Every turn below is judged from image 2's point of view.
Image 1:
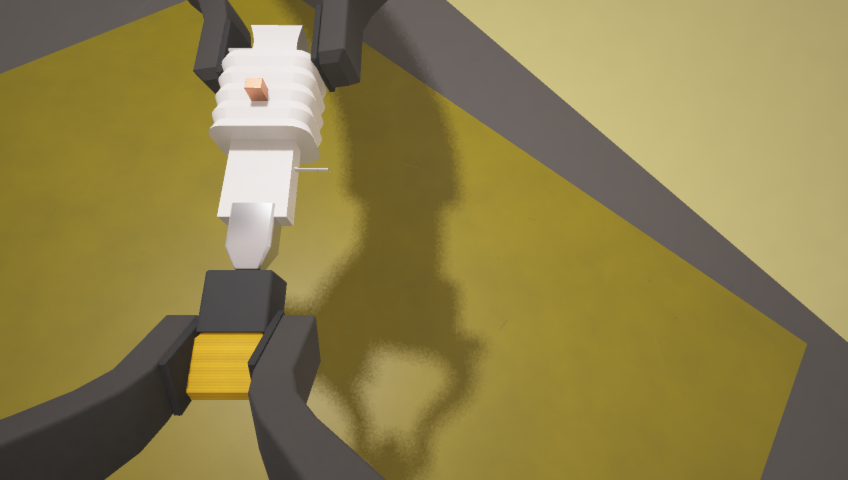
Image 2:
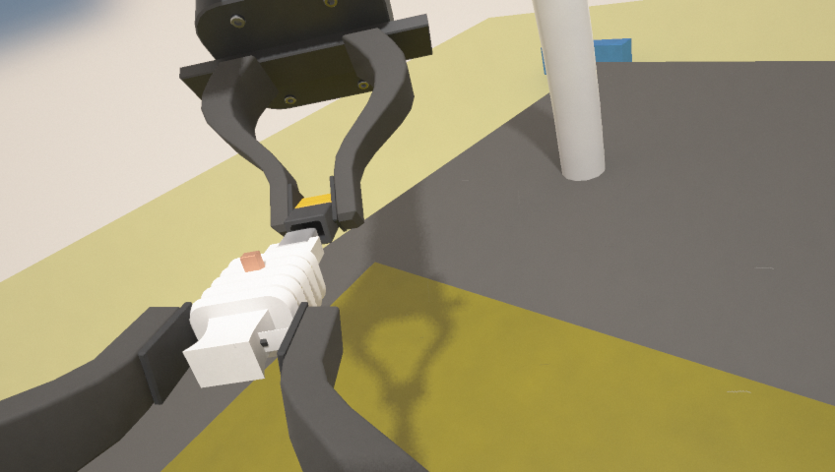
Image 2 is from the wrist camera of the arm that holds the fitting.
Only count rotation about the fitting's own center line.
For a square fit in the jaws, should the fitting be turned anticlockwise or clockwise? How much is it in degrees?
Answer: clockwise, 10.6°
